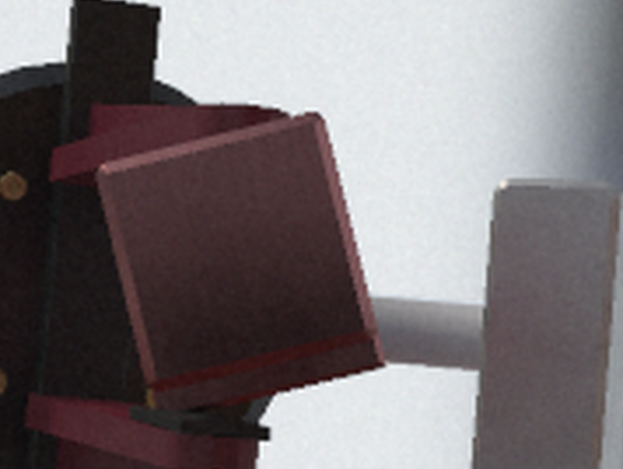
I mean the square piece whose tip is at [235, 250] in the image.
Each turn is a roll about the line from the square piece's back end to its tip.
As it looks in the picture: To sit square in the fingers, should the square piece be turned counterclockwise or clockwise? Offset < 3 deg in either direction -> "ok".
Clockwise

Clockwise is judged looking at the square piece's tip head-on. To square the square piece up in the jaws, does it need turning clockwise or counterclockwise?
Clockwise

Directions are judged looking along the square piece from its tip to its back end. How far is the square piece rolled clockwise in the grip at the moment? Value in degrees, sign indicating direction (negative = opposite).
-19.2

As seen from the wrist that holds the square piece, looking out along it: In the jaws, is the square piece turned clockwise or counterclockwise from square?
Clockwise
